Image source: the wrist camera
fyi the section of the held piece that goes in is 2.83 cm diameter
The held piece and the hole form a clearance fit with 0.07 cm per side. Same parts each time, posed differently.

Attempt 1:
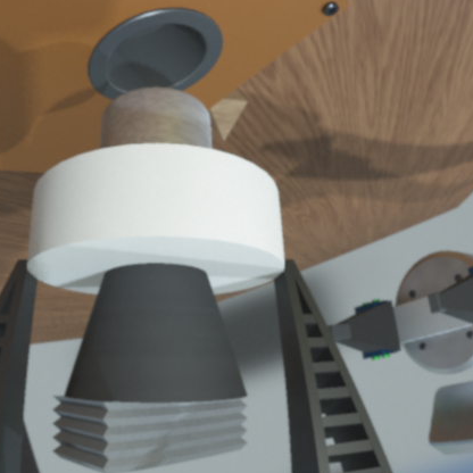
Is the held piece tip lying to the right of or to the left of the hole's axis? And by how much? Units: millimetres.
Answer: left, 6 mm
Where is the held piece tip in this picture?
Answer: [155, 118]
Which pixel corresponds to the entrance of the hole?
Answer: [157, 61]

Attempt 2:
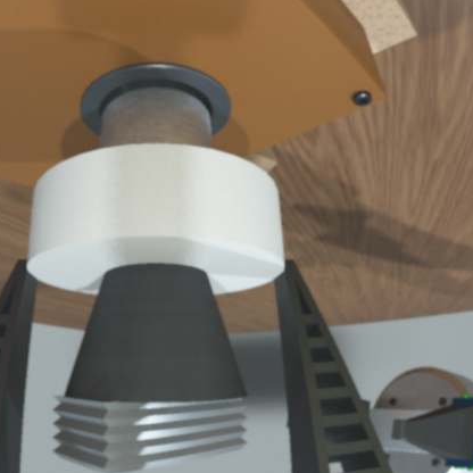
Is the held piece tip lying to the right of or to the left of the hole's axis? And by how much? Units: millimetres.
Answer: 0 mm
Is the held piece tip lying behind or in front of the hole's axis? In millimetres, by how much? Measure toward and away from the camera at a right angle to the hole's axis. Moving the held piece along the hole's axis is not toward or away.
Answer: 0 mm
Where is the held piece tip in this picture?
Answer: [155, 118]
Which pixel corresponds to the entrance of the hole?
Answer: [155, 114]
